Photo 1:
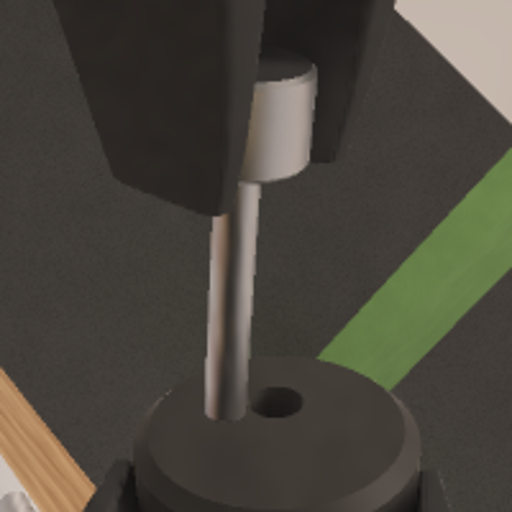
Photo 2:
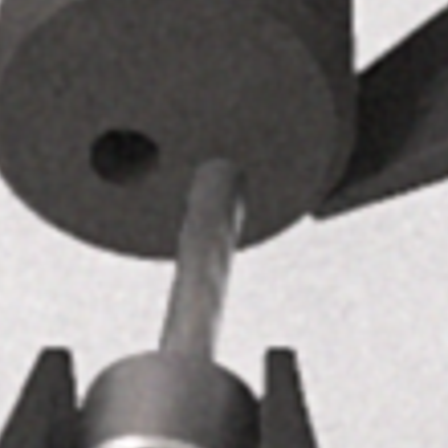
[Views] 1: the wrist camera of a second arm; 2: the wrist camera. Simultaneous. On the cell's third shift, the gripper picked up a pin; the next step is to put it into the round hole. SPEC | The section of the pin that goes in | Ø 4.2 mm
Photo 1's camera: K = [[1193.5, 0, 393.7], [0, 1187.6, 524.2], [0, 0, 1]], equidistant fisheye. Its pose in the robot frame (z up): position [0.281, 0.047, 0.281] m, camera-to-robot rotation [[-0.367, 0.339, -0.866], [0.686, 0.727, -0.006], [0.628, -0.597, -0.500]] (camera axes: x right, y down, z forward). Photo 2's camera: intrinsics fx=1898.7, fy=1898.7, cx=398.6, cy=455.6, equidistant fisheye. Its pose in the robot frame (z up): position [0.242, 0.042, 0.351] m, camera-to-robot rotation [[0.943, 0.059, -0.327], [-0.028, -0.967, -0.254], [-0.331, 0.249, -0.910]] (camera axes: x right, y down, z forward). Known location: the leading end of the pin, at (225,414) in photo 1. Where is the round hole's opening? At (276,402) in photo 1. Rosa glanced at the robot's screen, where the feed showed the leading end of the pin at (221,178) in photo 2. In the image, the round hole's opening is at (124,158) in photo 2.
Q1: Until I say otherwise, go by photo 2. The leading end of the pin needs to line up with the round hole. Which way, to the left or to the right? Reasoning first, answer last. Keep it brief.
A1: Tip at (221,178), round hole at (124,158)
Gap along the axis ≈ 2.8 mm
Pushed straight in, it lands at (223,156)
Its miss has a component of 97.9 px to the right
Scale that way ≈ 12.53 px/mm
Offset = 97.9 / 12.53 = 7.8 mm
Answer: Left
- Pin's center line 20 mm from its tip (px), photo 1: (234,237)
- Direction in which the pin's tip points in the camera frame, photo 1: [-0.12, 0.77, 0.63]
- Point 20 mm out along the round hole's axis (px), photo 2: (102,324)
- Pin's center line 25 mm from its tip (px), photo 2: (180,388)
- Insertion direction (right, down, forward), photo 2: [-0.03, -0.71, 0.70]
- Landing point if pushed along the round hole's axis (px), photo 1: (226,436)
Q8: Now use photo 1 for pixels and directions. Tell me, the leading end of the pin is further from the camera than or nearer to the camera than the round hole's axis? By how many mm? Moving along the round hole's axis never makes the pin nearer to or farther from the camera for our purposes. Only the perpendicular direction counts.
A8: Nearer, 5.8 mm
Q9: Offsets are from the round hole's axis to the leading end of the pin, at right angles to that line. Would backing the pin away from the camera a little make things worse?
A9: No
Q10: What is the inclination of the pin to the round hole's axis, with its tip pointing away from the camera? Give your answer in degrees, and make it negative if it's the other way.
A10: -2
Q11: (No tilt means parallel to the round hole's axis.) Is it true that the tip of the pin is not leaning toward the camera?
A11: No
